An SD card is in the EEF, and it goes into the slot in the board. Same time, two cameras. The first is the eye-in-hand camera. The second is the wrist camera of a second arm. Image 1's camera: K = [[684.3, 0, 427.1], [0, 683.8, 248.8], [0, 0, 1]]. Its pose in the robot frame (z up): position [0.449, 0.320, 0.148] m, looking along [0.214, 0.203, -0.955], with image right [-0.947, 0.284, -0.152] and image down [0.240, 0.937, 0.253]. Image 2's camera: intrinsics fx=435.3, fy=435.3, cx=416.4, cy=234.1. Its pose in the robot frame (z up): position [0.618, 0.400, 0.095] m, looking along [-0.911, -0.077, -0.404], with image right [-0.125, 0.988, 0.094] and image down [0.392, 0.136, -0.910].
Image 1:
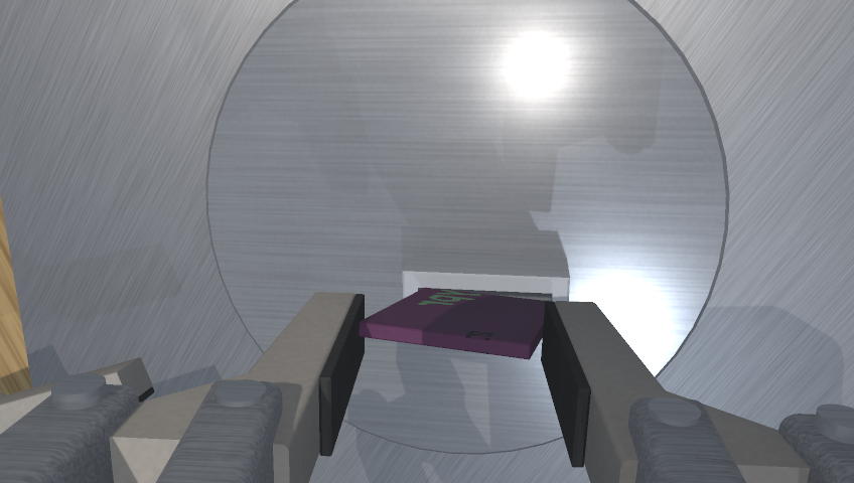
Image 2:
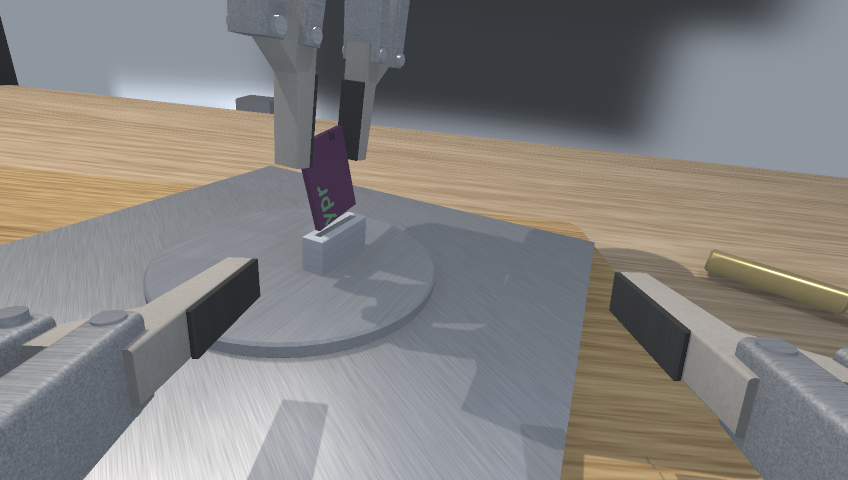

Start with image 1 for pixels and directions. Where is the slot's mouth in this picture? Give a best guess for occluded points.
(484, 297)

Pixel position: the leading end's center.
(489, 300)

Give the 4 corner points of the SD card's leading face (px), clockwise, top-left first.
(425, 287), (557, 301), (556, 313), (424, 298)

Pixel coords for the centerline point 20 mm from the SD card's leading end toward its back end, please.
(462, 322)

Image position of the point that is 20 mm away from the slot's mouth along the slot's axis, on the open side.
(474, 338)

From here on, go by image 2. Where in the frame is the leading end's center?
(336, 216)

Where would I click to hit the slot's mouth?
(336, 225)

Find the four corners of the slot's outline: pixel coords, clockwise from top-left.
(314, 235), (350, 214), (356, 216), (320, 237)

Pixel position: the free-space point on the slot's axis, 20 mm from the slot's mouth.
(337, 174)

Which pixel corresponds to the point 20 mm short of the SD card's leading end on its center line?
(326, 167)

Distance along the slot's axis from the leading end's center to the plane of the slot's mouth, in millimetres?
3.0 mm

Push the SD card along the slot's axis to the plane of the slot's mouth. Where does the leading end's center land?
(336, 224)

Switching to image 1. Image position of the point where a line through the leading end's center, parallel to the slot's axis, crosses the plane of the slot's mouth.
(490, 294)

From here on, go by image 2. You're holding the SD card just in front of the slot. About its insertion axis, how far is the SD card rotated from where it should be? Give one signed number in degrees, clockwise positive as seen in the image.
+2°

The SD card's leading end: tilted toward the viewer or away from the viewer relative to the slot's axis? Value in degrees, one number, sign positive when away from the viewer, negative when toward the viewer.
2

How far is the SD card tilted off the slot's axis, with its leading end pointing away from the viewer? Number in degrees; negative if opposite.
2

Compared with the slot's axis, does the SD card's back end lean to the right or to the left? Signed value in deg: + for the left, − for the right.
12

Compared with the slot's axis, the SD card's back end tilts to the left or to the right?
Left

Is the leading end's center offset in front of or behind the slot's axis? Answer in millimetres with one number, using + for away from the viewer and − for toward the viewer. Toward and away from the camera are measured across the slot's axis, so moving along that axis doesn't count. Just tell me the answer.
1.3

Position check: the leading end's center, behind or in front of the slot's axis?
Behind

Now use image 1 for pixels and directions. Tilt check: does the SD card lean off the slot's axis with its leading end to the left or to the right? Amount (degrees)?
10° right

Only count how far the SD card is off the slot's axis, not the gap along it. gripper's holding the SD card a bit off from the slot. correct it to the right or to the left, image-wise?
to the left
